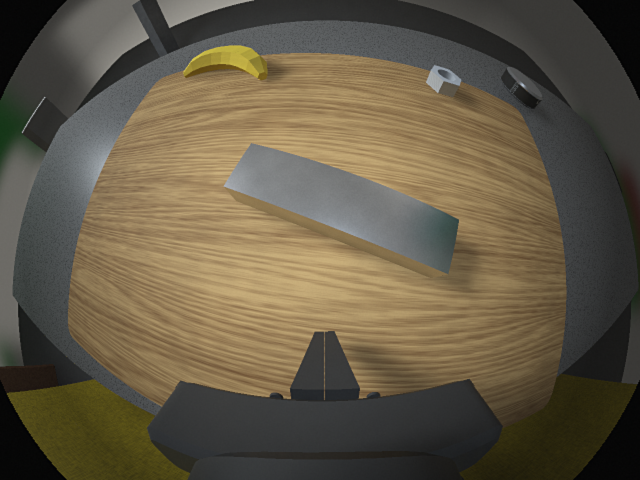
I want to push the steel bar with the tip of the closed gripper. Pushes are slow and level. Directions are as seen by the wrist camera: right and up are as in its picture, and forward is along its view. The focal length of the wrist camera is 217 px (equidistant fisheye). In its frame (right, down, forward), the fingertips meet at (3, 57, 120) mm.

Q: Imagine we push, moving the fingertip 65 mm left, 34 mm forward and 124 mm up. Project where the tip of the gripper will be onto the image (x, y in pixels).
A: (241, 155)

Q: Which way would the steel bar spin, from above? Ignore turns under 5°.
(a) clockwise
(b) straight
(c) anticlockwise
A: a
